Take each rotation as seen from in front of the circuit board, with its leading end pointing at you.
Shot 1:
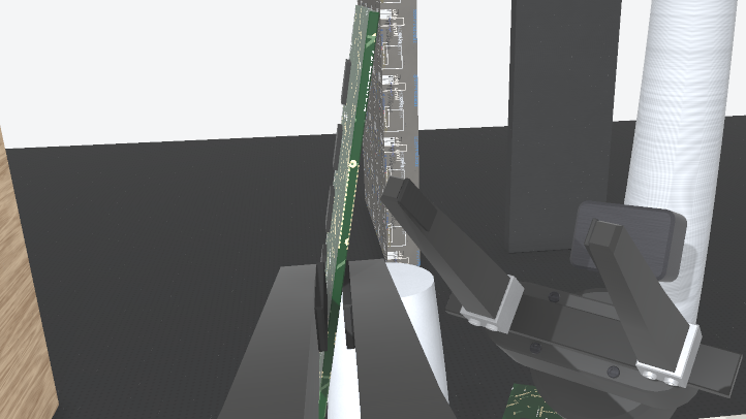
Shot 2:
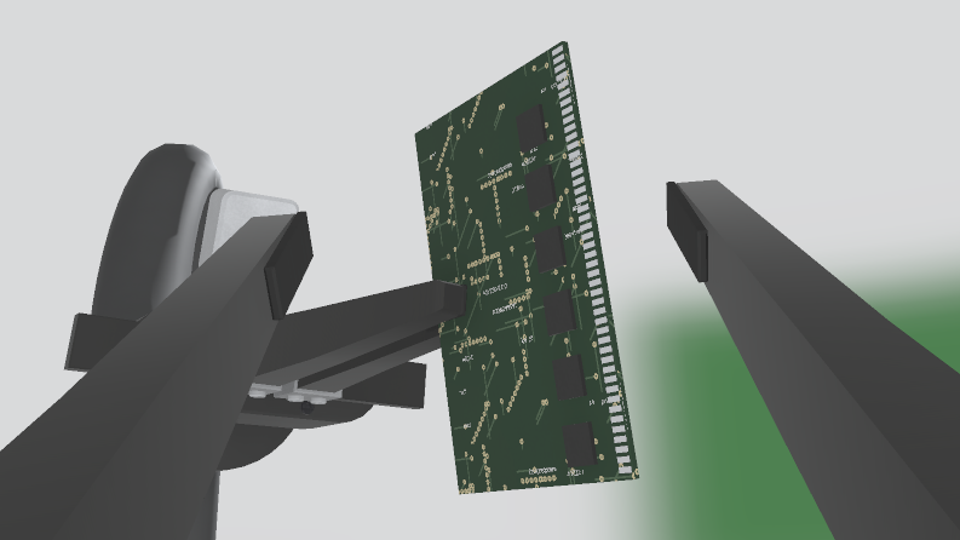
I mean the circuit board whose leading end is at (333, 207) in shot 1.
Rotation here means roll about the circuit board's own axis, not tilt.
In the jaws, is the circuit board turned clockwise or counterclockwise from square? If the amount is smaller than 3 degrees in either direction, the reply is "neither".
counterclockwise
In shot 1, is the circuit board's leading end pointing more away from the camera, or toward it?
away
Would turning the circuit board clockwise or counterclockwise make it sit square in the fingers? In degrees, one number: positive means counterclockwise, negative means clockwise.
-11.9
